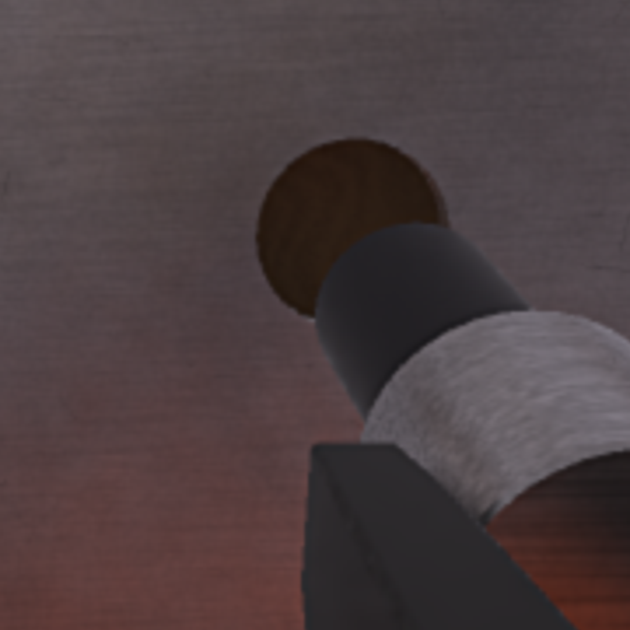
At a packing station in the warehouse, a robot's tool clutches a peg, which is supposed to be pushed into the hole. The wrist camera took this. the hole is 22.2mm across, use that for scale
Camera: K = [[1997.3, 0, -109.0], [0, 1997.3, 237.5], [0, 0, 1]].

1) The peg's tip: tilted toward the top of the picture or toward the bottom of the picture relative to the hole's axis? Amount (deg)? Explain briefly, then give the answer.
Tip at x=403, y=303
50 mm back along its center line: x=579, y=547
If it were straight, that would be at x=576, y=423
The difference has a component of 127.4 px toward the bottom of the picture
At about 13.57 px/mm, that's 127.4 / 13.57 = 9.4 mm
Its back end leans asin(9.4 / 50) = 11° that way, so its tip points toward the top of the picture
Final answer: Up, 11°
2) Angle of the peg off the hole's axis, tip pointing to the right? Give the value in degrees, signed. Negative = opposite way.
-1
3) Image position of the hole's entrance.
x=352, y=234
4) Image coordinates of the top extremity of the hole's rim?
x=355, y=138
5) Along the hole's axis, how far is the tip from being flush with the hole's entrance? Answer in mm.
Can't tell exactly from nearly end-on: about 21 to 45 mm. A look from the side would help.
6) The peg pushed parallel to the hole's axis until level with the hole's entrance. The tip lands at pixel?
x=321, y=247
